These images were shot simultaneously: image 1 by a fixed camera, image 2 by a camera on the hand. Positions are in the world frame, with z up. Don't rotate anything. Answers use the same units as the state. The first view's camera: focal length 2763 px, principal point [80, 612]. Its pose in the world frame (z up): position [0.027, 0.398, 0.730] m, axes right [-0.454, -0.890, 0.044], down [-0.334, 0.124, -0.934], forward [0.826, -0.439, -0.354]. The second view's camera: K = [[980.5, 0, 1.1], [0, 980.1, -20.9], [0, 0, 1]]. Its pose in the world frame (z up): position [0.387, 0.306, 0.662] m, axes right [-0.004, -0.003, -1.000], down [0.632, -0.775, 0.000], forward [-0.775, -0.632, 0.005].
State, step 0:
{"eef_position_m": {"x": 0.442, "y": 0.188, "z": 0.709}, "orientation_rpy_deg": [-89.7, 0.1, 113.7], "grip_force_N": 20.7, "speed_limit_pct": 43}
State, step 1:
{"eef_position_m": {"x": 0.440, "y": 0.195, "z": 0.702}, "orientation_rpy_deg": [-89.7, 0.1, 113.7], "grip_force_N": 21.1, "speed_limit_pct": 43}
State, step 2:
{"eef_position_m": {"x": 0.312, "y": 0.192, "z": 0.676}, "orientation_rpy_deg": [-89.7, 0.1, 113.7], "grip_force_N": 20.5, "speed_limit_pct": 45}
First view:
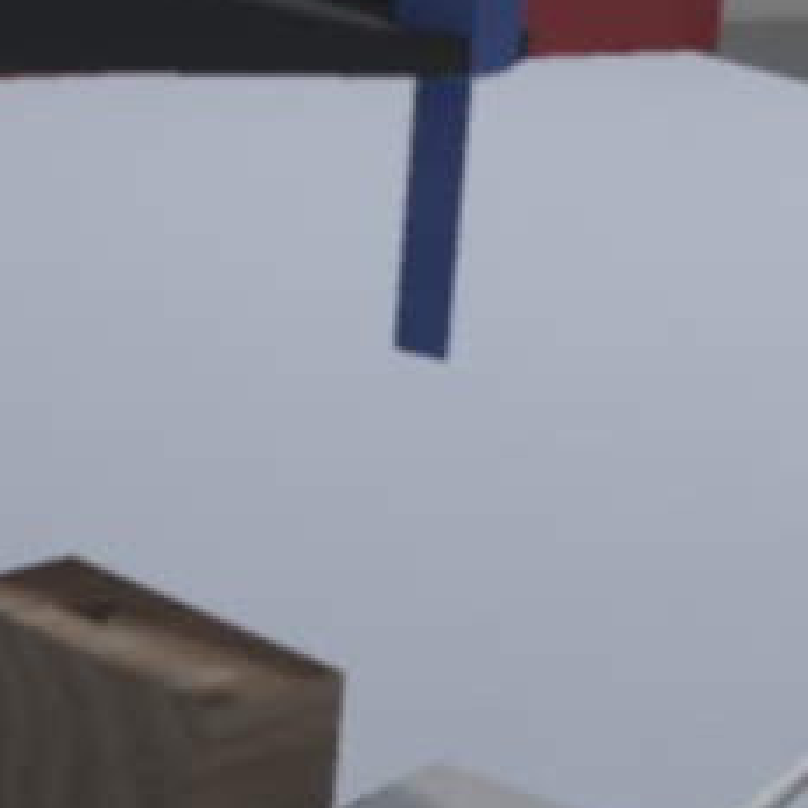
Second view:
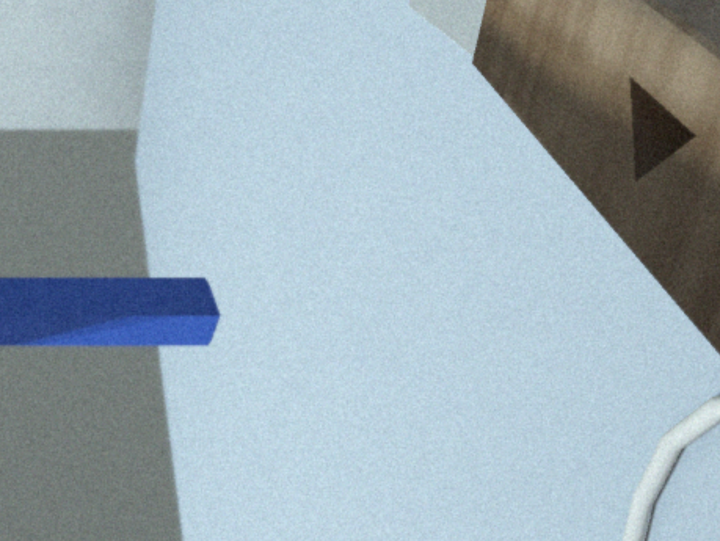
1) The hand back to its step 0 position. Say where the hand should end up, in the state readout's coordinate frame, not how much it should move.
{"x": 0.442, "y": 0.188, "z": 0.709}
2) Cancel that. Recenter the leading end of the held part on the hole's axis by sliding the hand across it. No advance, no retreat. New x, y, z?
{"x": 0.320, "y": 0.236, "z": 0.676}
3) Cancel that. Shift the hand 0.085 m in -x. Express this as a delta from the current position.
{"x": -0.085, "y": 0.000, "z": 0.000}
